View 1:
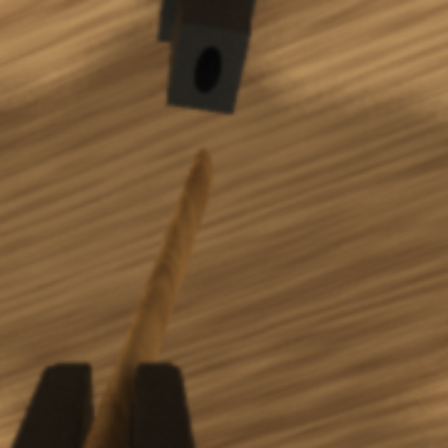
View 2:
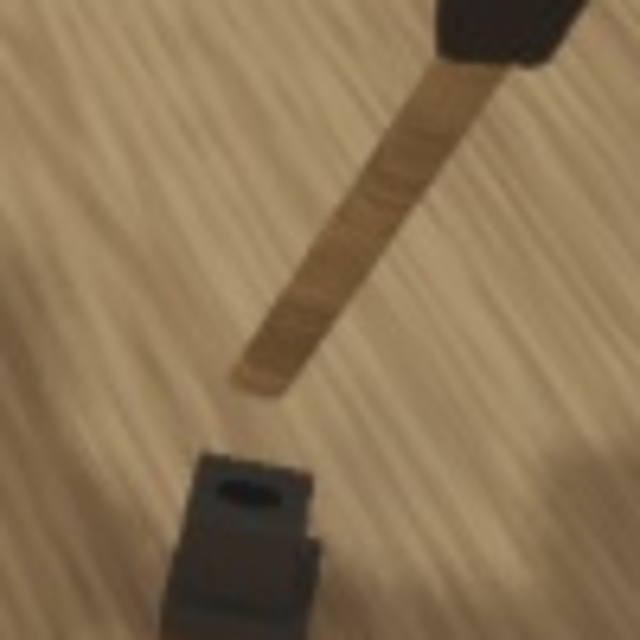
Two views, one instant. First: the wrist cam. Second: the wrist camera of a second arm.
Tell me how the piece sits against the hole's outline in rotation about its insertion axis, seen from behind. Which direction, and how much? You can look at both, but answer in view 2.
Counterclockwise, 10.0 degrees
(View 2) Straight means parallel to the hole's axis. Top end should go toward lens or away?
toward
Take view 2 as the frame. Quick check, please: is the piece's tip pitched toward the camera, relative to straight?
Yes
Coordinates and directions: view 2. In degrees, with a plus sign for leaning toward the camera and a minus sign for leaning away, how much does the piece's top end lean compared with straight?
-6.4°
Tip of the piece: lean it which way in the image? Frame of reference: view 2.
Right
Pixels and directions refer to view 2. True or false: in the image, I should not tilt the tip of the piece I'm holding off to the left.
True
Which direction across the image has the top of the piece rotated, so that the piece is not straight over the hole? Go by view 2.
Right
